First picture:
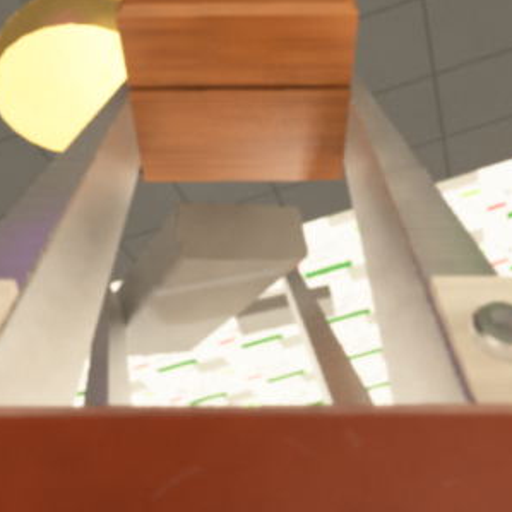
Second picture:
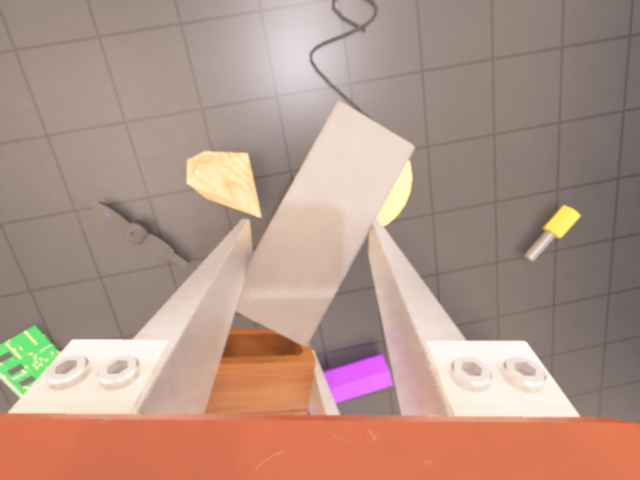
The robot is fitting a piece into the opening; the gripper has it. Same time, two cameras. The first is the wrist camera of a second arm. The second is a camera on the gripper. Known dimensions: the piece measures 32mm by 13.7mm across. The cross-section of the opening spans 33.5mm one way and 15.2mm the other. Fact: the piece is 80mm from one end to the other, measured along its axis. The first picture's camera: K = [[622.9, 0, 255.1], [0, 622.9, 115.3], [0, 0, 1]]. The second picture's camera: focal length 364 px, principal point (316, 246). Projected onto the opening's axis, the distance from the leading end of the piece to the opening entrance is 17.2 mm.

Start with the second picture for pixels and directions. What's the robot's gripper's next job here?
Tilt the piece's rear end 23 degrees left and 18 degrees toward the camera, pivoting on its tip. Twist it 14 degrees counterclockwise, as seen from its rear end. Move the piece 1.7 mm left and 10.4 mm away from the camera. Then push it straight in.

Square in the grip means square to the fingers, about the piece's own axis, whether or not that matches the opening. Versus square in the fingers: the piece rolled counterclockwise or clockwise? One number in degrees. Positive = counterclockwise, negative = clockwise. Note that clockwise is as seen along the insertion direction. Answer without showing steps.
8
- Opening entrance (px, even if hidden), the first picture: (243, 144)
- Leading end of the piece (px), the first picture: (244, 231)
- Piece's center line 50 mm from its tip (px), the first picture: (175, 302)
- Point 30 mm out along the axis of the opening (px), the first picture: (246, 232)
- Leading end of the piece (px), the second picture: (267, 322)
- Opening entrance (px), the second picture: (260, 344)
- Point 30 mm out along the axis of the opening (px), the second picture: (267, 277)
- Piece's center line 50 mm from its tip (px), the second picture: (333, 201)
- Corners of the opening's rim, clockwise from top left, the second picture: (217, 334), (297, 333), (304, 355), (216, 357)
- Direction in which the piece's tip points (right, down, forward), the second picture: [-0.48, 0.88, -0.02]
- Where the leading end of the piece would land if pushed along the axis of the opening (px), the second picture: (262, 361)
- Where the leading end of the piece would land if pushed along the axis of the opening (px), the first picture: (242, 177)
